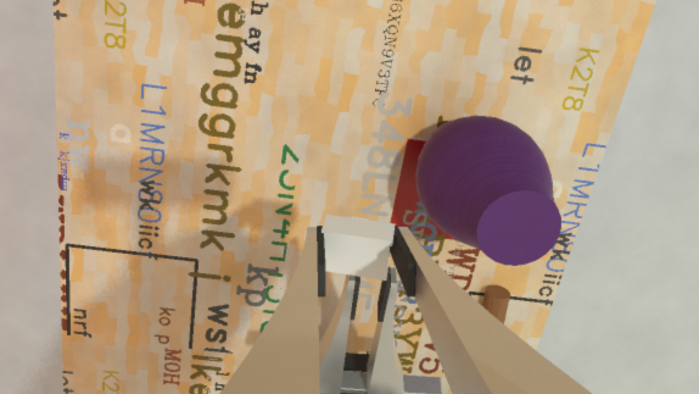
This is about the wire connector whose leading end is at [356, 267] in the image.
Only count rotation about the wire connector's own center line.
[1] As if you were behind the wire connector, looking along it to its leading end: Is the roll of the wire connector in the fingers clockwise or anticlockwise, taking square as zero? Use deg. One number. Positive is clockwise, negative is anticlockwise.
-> 12

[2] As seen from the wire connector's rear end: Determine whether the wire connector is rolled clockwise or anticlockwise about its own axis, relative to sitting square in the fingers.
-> clockwise

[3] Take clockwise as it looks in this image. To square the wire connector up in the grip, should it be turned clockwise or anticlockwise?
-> anticlockwise

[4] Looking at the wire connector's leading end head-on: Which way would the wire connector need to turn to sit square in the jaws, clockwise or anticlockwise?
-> clockwise
